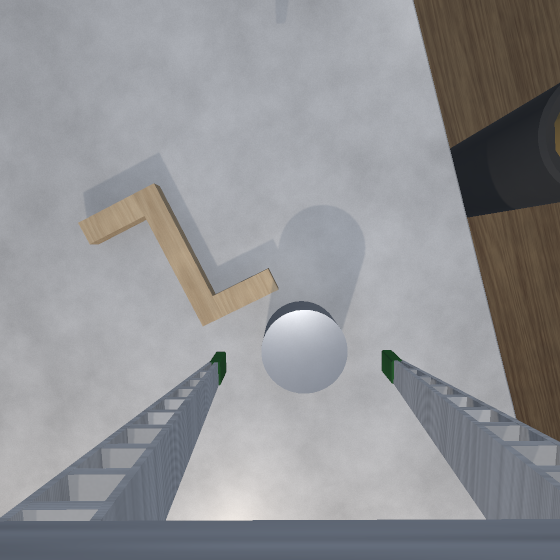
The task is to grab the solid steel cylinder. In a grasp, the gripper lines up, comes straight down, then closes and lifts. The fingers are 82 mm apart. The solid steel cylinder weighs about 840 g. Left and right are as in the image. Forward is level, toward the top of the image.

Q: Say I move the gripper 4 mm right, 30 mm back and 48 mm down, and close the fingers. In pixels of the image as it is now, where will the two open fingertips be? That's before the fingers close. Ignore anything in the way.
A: [245, 378] and [363, 377]

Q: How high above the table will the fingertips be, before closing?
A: 43 mm

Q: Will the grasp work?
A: No
